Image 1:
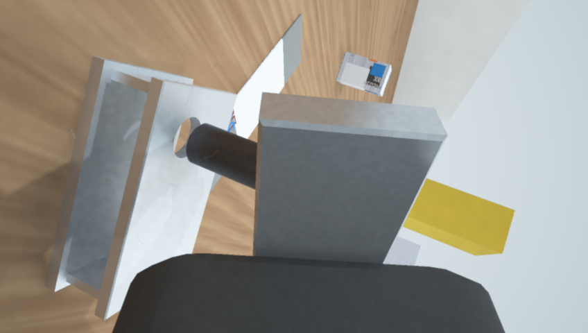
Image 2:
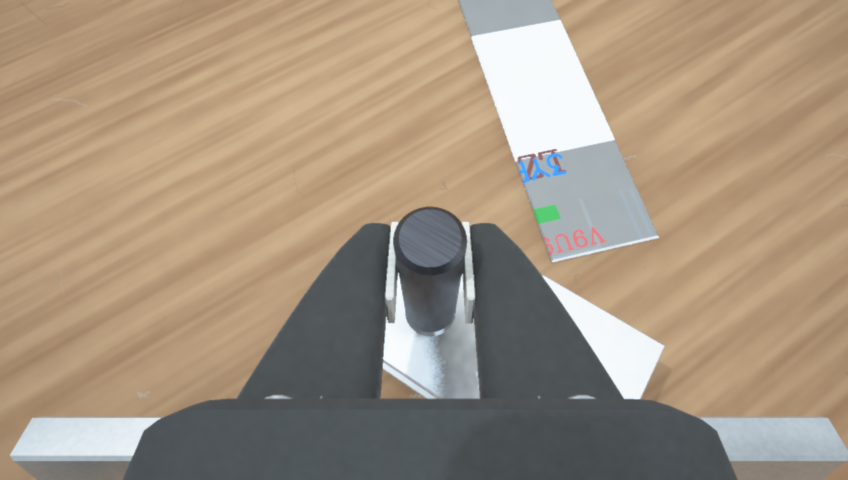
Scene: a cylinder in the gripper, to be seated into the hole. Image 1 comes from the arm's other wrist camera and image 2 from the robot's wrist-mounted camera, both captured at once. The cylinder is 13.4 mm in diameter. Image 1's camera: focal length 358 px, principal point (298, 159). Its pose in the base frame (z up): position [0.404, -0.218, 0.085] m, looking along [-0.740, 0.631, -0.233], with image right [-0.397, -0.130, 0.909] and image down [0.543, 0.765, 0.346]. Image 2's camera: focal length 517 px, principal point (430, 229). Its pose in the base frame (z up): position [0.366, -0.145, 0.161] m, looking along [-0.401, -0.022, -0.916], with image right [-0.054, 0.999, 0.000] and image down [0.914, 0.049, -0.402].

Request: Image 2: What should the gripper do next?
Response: It's lined up and straight, so push it straight in.
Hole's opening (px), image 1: (187, 137)
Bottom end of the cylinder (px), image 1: (197, 142)
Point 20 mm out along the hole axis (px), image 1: (242, 159)
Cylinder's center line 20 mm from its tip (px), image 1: (252, 164)
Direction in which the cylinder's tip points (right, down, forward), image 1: [-0.91, -0.35, 0.24]
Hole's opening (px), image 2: (430, 310)
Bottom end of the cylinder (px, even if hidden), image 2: (430, 308)
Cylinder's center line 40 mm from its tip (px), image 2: (430, 255)
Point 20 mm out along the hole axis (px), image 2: (430, 288)
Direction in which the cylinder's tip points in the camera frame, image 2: [0.00, 0.40, 0.92]
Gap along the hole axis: 4 mm
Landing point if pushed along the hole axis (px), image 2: (430, 311)
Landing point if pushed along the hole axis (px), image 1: (187, 138)
